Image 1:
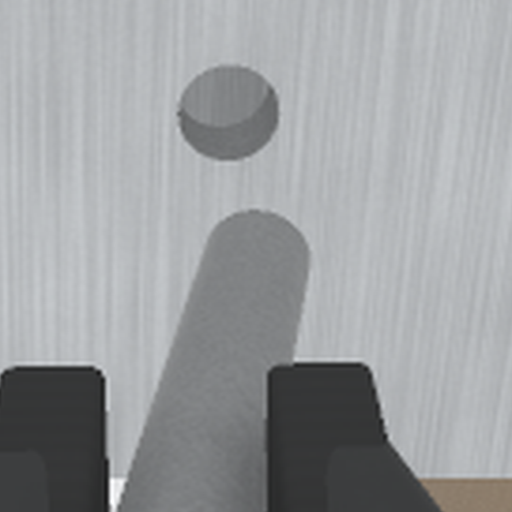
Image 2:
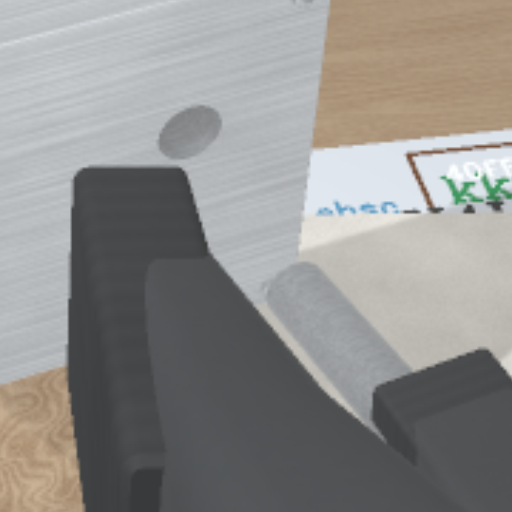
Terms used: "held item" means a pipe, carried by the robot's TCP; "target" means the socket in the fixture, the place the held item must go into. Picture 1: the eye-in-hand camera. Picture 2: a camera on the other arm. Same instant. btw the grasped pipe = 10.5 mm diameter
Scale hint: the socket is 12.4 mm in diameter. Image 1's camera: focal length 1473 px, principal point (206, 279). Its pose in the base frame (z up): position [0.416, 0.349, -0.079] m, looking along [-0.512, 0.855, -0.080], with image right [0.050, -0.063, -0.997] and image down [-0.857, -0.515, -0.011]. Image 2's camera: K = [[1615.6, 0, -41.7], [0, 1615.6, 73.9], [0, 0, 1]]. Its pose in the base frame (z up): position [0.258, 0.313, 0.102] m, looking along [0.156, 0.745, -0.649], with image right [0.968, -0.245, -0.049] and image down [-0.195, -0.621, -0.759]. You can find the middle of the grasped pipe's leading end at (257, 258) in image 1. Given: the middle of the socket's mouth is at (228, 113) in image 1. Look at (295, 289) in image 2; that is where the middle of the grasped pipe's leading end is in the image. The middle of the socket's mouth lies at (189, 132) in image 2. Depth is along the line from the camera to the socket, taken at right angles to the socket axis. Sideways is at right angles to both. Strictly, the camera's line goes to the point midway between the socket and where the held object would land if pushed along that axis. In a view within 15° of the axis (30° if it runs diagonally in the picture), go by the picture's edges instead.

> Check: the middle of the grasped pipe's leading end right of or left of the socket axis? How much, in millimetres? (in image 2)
left, 0.1 mm
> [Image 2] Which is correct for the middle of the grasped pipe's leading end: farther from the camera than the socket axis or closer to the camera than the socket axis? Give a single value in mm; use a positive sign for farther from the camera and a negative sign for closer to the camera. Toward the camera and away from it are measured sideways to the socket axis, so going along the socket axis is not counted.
-0.6
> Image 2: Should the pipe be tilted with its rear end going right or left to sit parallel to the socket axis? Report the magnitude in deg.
left, 5 degrees
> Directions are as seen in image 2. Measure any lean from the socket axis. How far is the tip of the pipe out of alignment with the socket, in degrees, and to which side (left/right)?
5 degrees, left
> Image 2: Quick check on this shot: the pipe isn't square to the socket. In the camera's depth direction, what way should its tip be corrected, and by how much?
Toward the camera, 11°
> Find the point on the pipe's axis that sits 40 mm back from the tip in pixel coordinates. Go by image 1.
(197, 490)
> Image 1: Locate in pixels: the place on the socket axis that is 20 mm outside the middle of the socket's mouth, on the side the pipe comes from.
(243, 175)
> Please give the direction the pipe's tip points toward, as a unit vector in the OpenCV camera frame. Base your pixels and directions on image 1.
[0.14, -0.44, 0.89]
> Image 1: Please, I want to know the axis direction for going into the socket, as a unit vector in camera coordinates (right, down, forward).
[-0.07, -0.44, 0.89]
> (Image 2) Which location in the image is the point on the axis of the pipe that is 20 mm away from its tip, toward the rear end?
(358, 362)
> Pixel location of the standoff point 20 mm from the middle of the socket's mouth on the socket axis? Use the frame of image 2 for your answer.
(240, 206)
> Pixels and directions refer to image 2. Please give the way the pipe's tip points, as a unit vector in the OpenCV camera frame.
[-0.30, -0.44, 0.85]
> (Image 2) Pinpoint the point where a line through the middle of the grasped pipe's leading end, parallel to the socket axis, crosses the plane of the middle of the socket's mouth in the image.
(187, 131)
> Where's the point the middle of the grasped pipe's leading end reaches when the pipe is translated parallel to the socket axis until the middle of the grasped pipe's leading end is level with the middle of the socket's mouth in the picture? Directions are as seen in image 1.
(224, 116)
